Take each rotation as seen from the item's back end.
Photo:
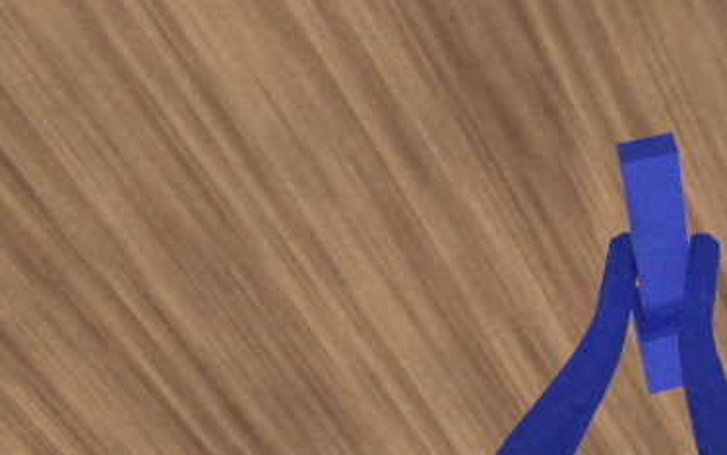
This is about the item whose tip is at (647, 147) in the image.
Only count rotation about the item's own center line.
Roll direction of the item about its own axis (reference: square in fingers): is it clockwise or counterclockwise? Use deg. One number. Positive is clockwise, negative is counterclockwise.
19
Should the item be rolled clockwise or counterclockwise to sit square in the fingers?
Counterclockwise
